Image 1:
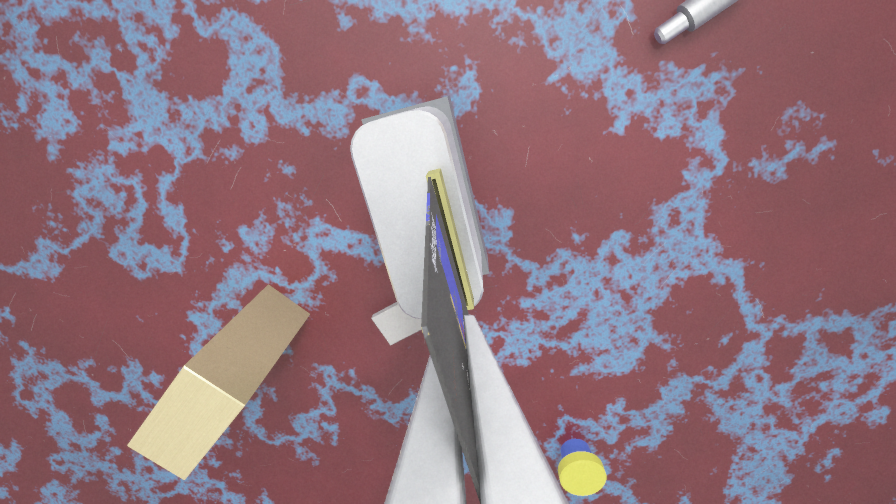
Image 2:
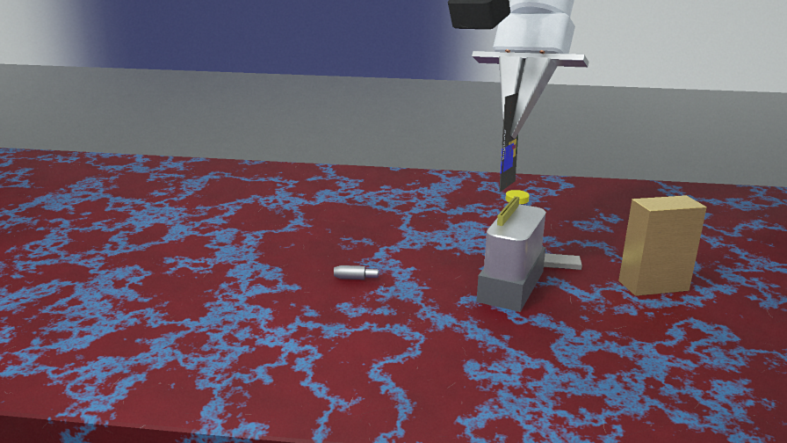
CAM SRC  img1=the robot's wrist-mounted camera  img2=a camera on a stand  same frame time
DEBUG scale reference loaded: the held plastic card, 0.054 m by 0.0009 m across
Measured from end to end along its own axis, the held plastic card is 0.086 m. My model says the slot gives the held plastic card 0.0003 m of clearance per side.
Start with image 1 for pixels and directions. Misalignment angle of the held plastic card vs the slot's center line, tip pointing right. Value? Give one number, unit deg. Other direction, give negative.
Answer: -4.9
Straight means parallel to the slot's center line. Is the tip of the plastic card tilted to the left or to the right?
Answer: The tip is tilted to the left.
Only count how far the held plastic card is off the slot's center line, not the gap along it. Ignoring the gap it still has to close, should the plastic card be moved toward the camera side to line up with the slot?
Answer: No
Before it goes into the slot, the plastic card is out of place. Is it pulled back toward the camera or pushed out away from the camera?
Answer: Pulled back
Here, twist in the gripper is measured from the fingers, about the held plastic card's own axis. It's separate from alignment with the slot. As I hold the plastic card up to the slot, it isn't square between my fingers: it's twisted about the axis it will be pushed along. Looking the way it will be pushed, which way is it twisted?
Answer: Counterclockwise
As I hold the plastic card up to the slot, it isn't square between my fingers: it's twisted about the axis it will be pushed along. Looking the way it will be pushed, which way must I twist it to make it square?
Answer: Clockwise
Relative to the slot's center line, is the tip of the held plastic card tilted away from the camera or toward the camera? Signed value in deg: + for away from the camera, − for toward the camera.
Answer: -4.7
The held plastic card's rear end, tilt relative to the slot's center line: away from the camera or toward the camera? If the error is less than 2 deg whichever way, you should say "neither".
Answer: away
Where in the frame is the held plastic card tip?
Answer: (449, 249)
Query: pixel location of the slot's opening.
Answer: (450, 245)
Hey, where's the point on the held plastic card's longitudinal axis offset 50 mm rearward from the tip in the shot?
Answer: (455, 332)
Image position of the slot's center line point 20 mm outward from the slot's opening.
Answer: (448, 263)
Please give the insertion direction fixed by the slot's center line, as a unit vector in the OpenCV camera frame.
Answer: [0.06, -0.34, 0.94]
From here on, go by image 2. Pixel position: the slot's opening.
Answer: (509, 205)
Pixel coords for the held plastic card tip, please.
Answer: (507, 186)
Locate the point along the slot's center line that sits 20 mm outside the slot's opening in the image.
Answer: (510, 186)
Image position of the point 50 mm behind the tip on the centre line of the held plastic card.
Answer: (510, 133)
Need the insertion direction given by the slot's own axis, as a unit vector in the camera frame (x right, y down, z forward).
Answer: [-0.02, 0.92, 0.38]
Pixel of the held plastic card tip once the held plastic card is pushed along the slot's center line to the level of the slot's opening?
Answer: (505, 207)
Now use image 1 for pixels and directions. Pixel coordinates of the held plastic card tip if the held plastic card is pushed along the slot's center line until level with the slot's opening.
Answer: (451, 232)
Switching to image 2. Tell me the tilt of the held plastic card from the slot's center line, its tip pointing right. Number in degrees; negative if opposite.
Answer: 1.3
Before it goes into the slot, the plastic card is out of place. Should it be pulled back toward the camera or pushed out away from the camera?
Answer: Pushed out
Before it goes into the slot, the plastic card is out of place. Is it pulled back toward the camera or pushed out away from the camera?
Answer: Pulled back
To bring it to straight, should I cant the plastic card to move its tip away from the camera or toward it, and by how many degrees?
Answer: Tip away from the camera, 6.6°
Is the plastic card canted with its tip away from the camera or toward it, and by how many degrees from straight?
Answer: Tip toward the camera, 6.6°
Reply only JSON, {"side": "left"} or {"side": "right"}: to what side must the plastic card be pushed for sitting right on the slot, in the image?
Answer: {"side": "right"}
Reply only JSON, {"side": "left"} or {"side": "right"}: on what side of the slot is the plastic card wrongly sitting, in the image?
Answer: {"side": "left"}
